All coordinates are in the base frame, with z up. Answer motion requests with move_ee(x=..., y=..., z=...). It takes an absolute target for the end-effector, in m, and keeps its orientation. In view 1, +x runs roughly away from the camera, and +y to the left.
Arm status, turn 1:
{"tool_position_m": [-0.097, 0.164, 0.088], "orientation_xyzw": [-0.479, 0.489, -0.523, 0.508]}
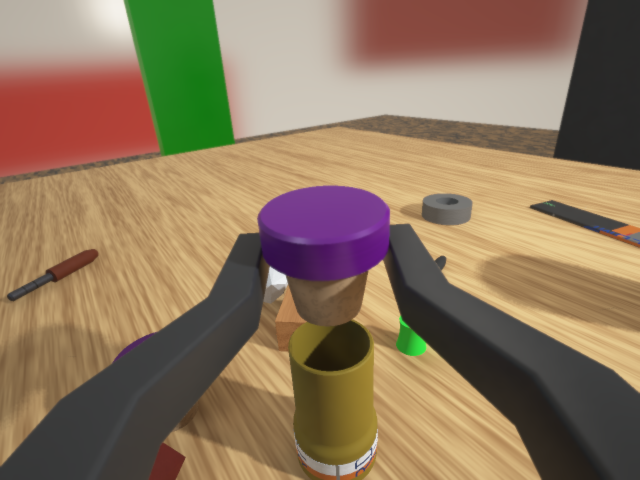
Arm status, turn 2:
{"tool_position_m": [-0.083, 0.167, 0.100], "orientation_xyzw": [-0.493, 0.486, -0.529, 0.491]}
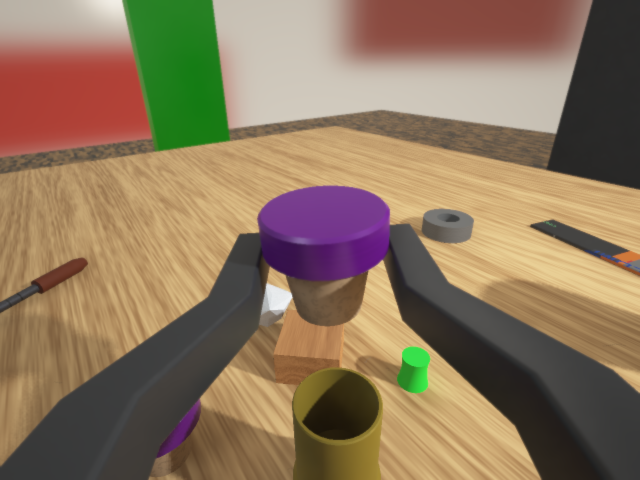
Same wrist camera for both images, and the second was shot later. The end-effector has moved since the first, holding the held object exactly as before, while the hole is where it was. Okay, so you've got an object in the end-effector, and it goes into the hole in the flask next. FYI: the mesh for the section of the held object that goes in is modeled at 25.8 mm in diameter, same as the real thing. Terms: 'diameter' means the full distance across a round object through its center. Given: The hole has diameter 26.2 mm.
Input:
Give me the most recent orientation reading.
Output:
[-0.493, 0.486, -0.529, 0.491]
